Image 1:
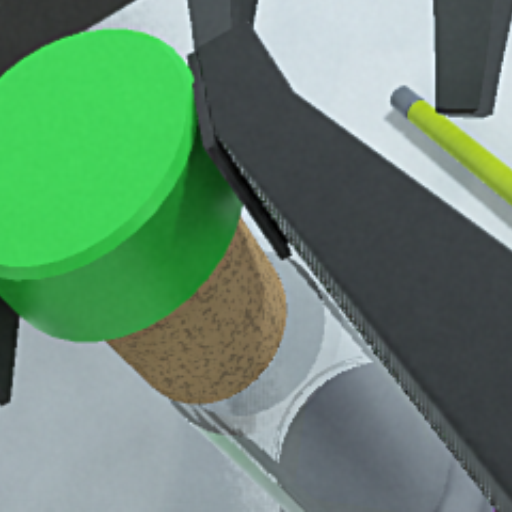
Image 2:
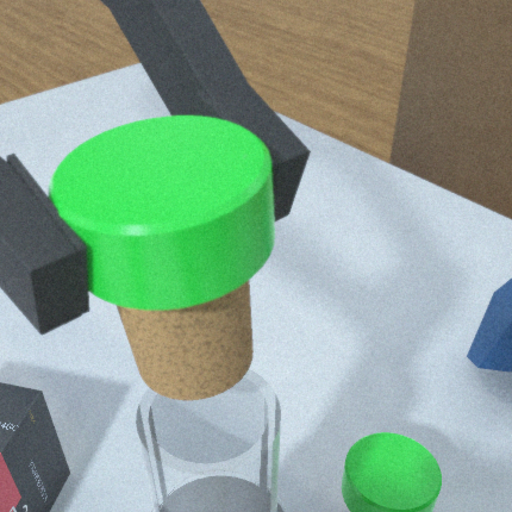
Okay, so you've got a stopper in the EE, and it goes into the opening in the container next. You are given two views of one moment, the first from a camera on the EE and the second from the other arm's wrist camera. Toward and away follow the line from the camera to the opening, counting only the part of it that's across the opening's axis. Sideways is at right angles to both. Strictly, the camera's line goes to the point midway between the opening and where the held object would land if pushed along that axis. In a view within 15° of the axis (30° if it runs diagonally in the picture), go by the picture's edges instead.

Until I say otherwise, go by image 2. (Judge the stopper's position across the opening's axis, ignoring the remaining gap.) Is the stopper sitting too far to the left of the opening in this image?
Yes

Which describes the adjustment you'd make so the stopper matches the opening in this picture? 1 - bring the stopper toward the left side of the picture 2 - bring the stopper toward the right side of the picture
2

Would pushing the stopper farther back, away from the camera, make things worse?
Yes

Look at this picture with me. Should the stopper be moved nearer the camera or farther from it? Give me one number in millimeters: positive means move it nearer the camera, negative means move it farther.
+4.7 mm

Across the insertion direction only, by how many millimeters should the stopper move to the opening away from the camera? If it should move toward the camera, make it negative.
-4.7 mm

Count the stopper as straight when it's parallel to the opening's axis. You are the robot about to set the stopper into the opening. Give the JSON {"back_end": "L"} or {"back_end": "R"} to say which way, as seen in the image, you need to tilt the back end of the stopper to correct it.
{"back_end": "R"}

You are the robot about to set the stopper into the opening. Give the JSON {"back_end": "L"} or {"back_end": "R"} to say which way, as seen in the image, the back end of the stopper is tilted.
{"back_end": "L"}

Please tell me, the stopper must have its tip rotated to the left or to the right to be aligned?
To the left.
